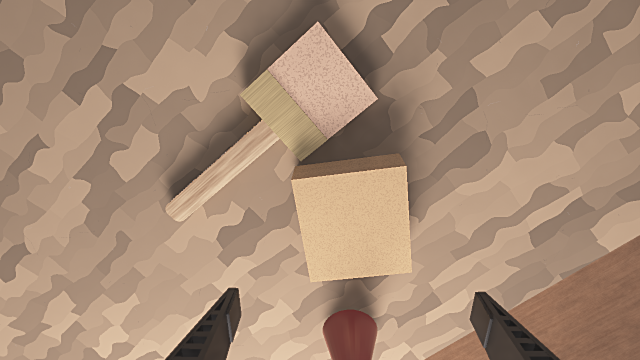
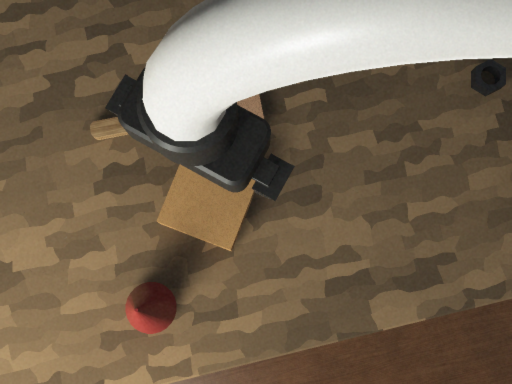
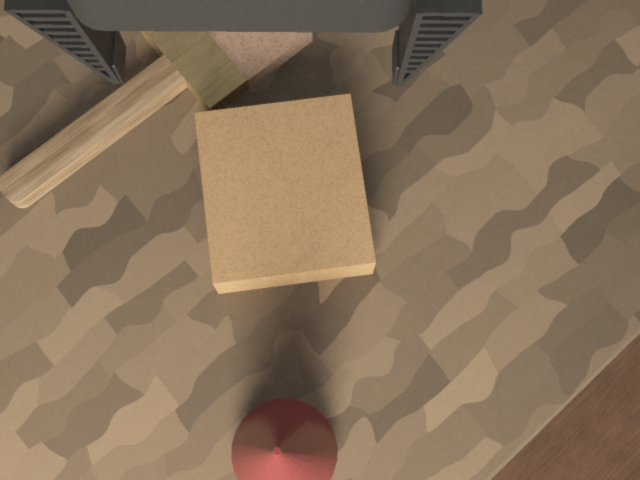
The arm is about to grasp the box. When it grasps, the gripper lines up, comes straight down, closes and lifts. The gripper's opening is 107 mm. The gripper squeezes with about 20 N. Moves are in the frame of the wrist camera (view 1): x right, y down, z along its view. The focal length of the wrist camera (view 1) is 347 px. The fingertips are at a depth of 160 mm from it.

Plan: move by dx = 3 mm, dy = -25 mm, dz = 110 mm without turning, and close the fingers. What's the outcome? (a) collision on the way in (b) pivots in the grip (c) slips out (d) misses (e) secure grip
e

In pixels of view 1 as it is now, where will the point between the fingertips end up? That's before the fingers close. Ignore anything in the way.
[344, 221]
